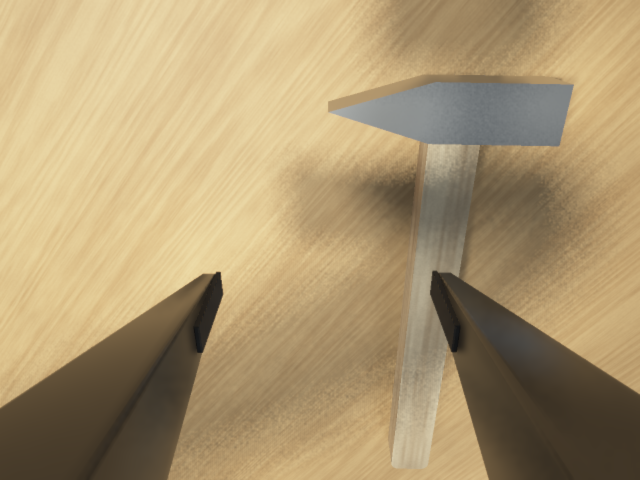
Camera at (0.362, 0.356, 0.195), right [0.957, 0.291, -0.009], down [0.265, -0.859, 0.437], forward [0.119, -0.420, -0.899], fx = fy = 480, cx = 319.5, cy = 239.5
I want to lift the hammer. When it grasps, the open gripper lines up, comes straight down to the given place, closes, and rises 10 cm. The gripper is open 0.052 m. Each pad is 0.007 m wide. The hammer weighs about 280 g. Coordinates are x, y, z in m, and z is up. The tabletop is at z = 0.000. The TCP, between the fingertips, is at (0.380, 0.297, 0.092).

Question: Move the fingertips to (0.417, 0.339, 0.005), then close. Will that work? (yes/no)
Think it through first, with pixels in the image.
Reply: Open fingertips: (382, 100) and (517, 99)
Their height above the table: 0.005 m
Way in: a finger hits the hammer at (386, 99).
Answer: no

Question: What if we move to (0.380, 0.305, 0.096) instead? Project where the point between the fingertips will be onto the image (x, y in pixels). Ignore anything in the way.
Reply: (337, 259)

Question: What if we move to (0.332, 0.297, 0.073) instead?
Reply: (156, 200)

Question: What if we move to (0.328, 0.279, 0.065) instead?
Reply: (143, 239)

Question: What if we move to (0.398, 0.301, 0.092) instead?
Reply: (399, 284)
